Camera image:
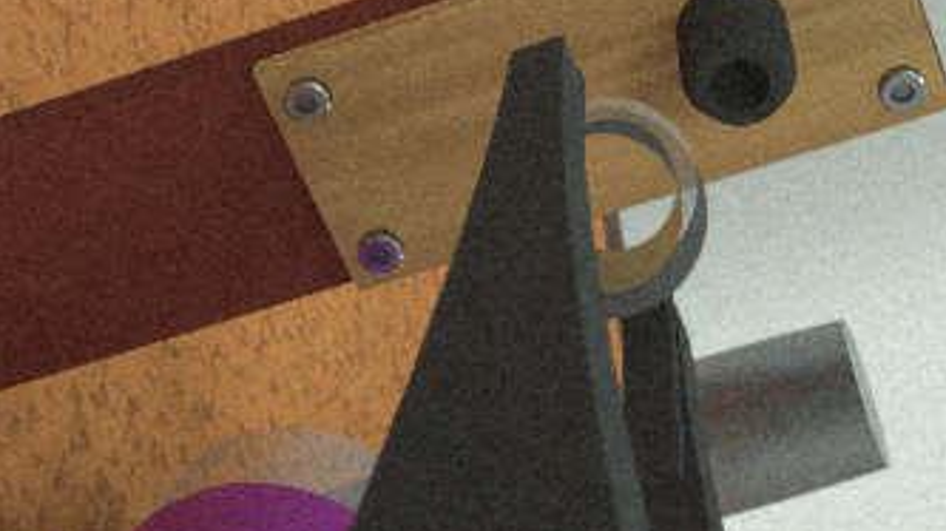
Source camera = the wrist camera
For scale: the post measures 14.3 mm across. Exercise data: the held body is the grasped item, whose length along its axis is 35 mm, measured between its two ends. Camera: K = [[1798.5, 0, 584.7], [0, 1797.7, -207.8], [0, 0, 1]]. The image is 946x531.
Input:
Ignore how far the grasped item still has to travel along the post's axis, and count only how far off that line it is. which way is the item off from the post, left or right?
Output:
left

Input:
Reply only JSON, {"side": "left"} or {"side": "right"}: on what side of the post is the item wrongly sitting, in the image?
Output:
{"side": "left"}

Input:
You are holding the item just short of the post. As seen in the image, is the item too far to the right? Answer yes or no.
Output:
No

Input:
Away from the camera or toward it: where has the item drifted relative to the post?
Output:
Away from it

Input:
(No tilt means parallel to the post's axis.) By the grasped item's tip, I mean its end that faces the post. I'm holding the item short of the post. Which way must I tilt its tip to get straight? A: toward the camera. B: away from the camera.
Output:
A
